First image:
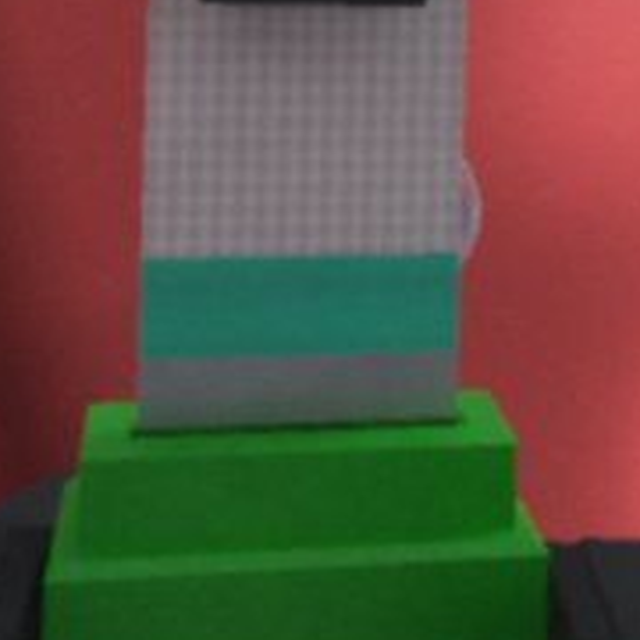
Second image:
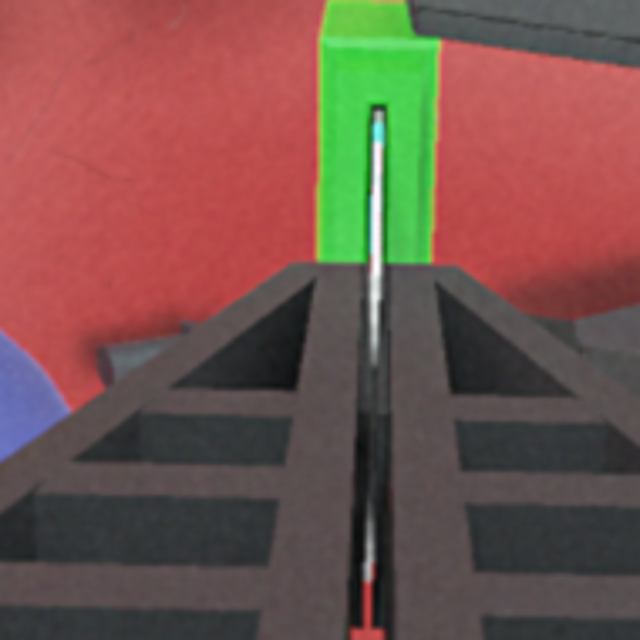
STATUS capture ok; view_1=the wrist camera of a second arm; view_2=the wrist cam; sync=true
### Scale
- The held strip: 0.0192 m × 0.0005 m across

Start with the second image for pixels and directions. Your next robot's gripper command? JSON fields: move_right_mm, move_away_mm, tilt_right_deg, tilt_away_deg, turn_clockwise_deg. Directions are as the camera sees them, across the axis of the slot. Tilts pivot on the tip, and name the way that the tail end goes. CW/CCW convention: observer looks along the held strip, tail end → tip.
{"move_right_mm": 0.0, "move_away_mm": 0.0, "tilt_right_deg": 0, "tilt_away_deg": 0, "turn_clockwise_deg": 0}
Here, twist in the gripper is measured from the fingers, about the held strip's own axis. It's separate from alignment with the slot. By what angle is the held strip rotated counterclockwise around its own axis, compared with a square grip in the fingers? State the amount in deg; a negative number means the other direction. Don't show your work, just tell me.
0
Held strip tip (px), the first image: (298, 421)
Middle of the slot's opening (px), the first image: (298, 423)
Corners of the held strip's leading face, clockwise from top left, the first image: (141, 424), (448, 413), (450, 417), (141, 429)
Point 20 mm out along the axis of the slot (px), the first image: (307, 90)
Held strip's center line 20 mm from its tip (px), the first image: (307, 88)
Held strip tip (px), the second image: (375, 228)
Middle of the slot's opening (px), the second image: (375, 228)
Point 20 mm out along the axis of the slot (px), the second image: (373, 318)
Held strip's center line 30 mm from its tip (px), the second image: (372, 376)
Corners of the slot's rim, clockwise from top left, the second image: (369, 104), (387, 105), (380, 345), (364, 344)
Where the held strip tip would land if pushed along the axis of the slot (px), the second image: (375, 228)
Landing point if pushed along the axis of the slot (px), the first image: (298, 423)
